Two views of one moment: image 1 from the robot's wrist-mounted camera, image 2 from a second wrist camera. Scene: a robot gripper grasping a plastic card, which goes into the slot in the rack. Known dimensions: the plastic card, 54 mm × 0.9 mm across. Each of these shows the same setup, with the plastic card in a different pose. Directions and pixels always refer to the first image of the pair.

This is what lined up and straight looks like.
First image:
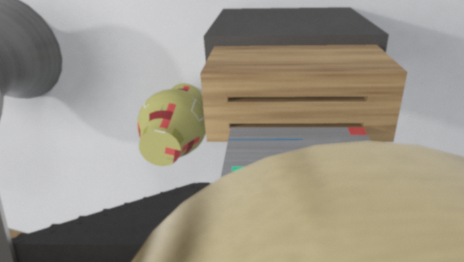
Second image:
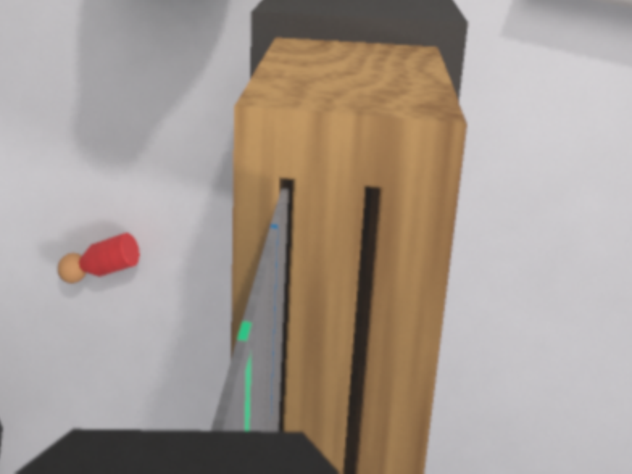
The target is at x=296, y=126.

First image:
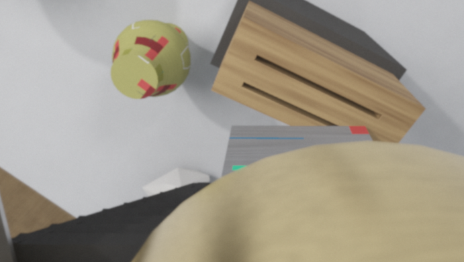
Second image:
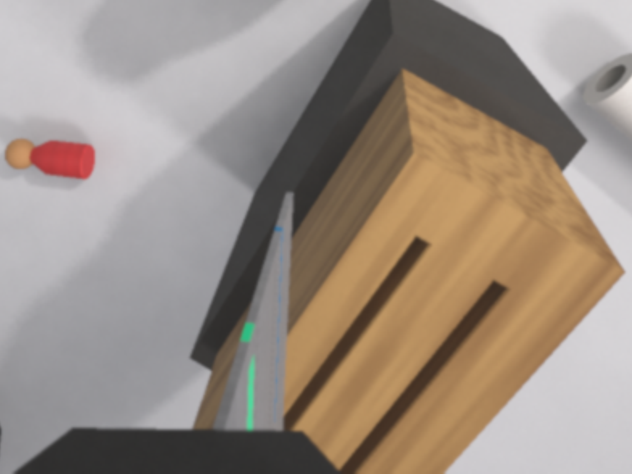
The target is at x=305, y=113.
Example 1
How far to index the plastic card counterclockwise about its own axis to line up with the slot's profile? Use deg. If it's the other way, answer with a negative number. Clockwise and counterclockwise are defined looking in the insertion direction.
-27
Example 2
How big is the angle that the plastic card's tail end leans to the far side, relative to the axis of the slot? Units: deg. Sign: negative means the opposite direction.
0
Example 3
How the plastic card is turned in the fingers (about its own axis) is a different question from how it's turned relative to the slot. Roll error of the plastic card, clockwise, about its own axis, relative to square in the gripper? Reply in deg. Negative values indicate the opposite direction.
0
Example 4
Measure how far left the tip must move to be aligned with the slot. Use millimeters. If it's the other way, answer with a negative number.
-4.0

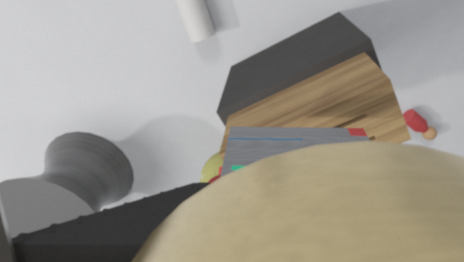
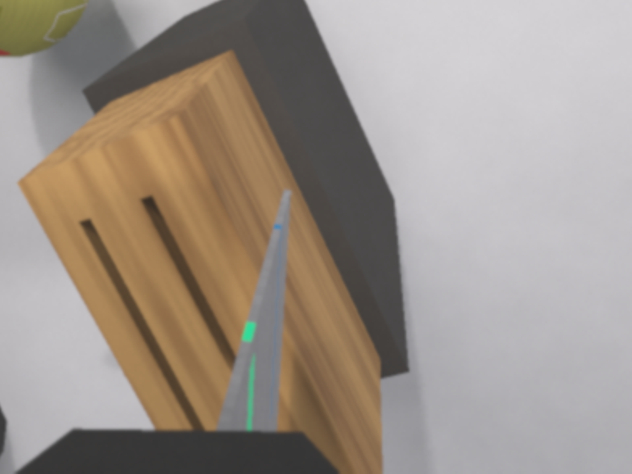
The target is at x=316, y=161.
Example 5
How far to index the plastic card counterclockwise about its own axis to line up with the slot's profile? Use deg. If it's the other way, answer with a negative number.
27
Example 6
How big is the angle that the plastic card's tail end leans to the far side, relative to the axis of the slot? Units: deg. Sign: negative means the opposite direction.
0
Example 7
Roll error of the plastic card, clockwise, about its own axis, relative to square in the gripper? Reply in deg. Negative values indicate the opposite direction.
1
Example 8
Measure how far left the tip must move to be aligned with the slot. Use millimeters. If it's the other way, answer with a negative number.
-5.5
